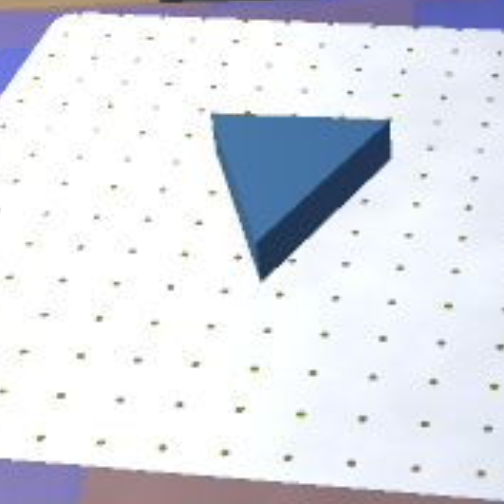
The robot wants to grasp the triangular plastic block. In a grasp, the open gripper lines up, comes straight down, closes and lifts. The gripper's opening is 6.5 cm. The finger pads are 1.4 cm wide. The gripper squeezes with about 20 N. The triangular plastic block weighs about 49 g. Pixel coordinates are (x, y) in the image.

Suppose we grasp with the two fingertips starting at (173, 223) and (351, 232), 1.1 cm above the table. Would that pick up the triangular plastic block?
Yes.
